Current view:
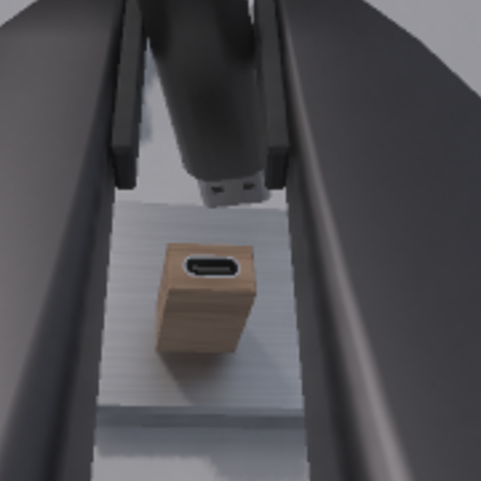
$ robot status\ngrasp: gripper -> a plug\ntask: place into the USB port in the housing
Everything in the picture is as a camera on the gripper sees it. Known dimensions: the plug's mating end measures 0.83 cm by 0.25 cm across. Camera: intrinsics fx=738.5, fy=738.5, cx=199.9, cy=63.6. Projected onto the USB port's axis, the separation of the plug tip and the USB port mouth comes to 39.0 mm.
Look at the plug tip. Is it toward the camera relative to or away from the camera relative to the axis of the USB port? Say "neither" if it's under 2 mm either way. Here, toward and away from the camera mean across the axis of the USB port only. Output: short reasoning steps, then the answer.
Tip at (237, 198), USB port at (211, 266)
Gap along the axis ≈ 39.0 mm
Pushed straight in, it lands at (195, 342)
Its miss has a component of 77.3 px toward the camera
Scale that way ≈ 5.64 px/mm
Offset = 77.3 / 5.64 = 13.7 mm
Answer: toward
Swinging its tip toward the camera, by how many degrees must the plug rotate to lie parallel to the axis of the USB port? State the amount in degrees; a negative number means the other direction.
-2
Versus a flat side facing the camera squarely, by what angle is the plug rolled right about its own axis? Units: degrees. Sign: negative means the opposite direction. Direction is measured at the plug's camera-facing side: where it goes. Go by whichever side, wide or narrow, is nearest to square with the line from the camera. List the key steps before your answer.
Across its tip, its midline runs from (203, 202) to (271, 194)
Square to the camera, that would run from (203, 206) to (270, 191)
So it's rolled about 8° left
Answer: -8
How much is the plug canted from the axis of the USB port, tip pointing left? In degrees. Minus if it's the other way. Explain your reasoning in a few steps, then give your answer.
Tip at (237, 198)
20 mm back along its center line: (208, 70)
If it were straight, that would be at (270, 83)
The difference has a component of 63.2 px left
At about 9.82 px/mm, that's 63.2 / 9.82 = 6.4 mm
Its back end leans asin(6.4 / 20) = 19° that way, so its tip points right
Answer: -19
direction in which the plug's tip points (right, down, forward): [0.18, 0.77, 0.61]
